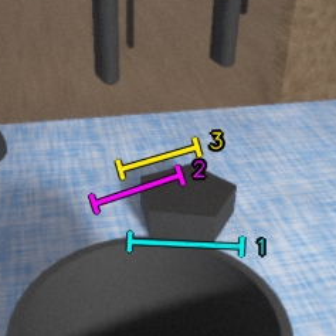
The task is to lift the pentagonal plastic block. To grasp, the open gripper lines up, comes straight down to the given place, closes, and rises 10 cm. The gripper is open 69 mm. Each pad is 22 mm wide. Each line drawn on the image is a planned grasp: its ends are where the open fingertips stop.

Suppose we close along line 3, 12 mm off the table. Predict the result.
The fingers miss it, and close on air.
